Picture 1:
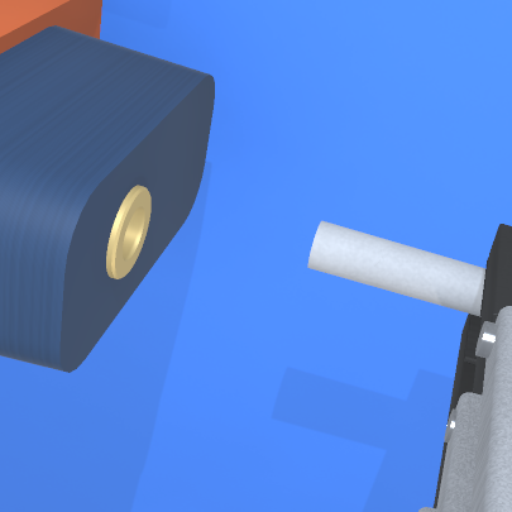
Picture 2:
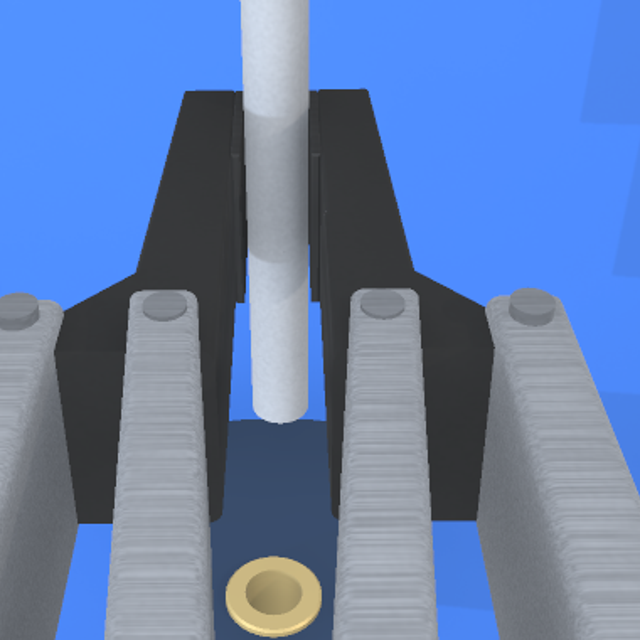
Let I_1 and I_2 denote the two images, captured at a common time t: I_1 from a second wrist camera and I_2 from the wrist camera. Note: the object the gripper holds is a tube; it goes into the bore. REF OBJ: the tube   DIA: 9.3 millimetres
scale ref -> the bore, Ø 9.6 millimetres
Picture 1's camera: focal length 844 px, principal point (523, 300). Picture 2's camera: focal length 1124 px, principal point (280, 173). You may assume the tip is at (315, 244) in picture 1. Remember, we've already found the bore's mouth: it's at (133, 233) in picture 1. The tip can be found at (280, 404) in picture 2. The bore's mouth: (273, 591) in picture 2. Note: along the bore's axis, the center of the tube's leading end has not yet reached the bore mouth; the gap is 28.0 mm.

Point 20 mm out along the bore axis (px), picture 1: (253, 267)
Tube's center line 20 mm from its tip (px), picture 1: (417, 273)
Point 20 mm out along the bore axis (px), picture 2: (274, 502)
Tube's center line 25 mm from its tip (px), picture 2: (278, 281)
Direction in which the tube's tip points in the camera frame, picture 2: [0.01, 0.87, 0.49]
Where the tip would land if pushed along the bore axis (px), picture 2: (279, 527)
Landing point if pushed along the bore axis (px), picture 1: (163, 200)
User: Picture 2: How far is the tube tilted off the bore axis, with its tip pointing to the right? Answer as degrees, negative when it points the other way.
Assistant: 1
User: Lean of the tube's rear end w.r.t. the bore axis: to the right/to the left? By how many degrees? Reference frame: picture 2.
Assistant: 1 degree left
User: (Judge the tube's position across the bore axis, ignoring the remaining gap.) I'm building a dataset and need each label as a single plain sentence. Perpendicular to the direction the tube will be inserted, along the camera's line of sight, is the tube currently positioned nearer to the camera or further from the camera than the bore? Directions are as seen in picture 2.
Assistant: It is positioned further from the camera.
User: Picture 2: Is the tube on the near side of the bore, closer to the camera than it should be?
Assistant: No
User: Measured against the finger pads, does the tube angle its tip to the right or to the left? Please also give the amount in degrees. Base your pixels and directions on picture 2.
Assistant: 0 degrees
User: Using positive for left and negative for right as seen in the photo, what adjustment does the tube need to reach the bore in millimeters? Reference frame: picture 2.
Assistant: +0.9 mm
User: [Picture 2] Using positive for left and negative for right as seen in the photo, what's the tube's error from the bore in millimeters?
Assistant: -0.9 mm
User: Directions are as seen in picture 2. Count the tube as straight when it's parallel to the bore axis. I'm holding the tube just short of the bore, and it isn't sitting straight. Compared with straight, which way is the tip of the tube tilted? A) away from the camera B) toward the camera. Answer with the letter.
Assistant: A
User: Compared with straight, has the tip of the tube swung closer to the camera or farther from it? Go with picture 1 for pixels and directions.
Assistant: farther
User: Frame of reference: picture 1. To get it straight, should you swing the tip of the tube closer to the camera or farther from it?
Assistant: closer
